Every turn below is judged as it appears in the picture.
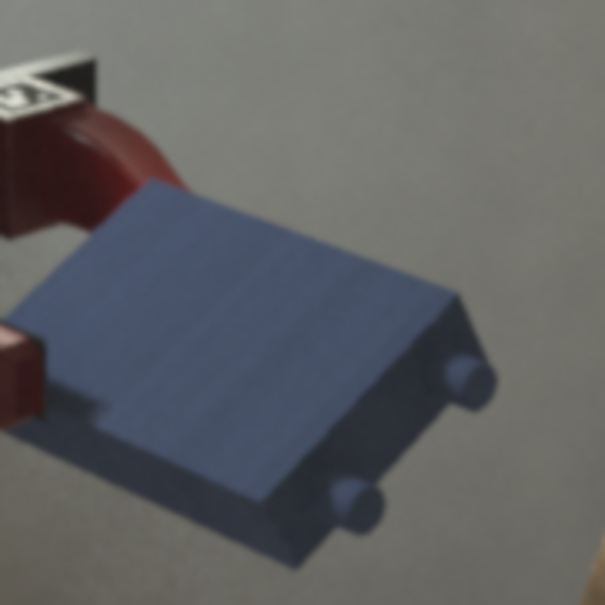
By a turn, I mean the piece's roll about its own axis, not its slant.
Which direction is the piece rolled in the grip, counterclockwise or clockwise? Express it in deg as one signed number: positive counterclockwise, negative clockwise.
28
